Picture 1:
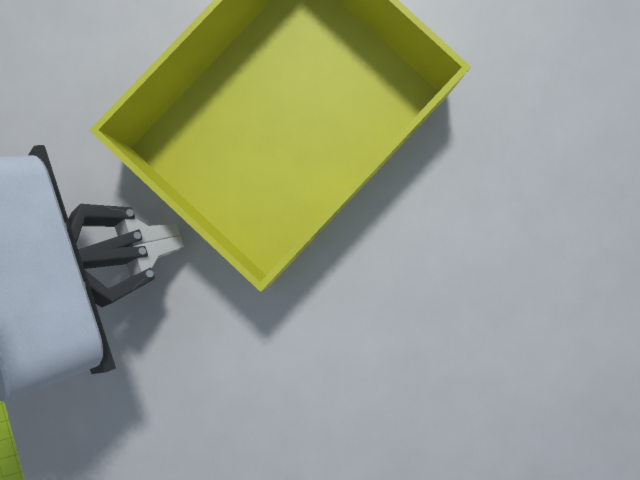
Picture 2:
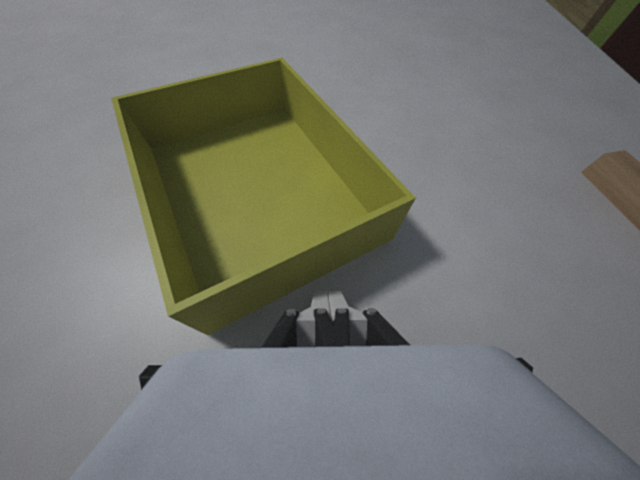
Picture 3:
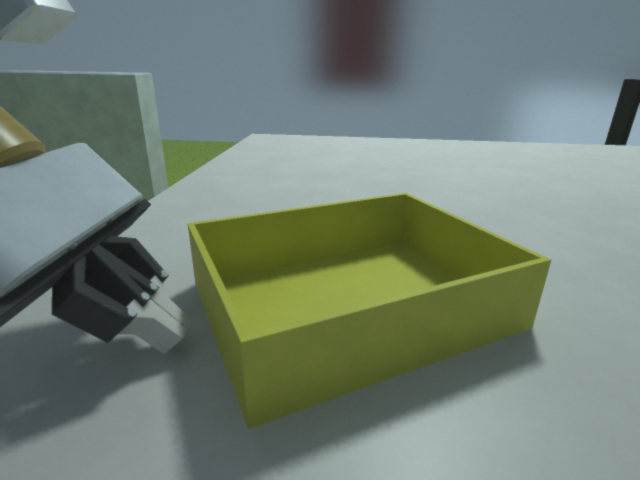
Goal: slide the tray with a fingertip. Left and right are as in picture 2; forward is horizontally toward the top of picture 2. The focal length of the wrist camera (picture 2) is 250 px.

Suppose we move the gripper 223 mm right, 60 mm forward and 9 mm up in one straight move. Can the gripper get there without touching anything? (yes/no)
yes

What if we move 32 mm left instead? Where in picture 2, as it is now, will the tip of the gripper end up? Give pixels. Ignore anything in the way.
(276, 303)

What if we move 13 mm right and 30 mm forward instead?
(345, 261)
